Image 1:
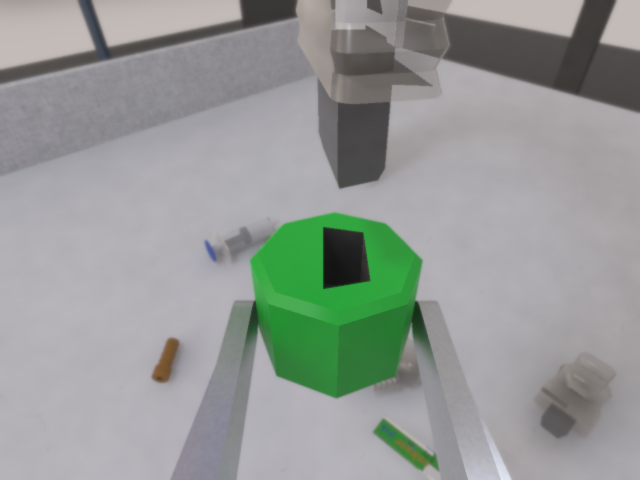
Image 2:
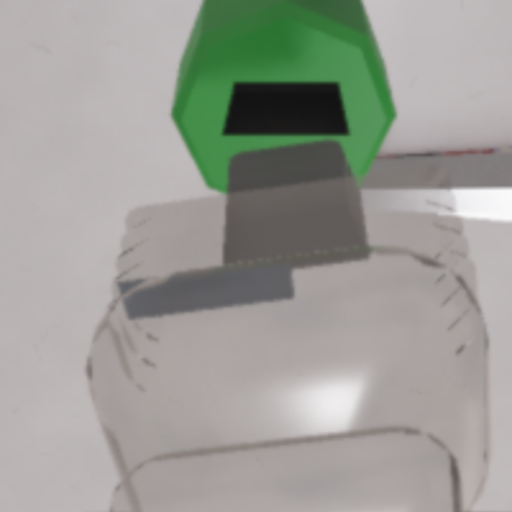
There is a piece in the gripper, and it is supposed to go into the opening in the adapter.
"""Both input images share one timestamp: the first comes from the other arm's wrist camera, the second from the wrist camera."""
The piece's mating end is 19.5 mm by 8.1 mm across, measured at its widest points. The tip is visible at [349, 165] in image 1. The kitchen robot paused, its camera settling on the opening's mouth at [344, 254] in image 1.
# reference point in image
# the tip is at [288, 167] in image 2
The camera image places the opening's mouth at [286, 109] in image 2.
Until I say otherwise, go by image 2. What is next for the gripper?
Turn the piece 9° clockwise, as seen from its rear end. Then push it straight in.
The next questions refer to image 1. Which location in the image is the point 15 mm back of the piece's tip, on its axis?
[351, 76]
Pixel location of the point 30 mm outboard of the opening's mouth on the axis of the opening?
[350, 108]
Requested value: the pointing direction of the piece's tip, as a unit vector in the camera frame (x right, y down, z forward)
[0.02, 0.81, 0.58]
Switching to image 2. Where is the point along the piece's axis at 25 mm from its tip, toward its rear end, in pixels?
[291, 263]
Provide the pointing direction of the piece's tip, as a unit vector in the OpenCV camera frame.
[-0.01, -0.64, 0.77]
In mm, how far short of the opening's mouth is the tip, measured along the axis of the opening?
20.1 mm
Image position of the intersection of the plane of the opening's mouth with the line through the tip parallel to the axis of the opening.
[286, 108]
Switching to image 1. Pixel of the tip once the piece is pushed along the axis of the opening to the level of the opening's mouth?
[345, 254]
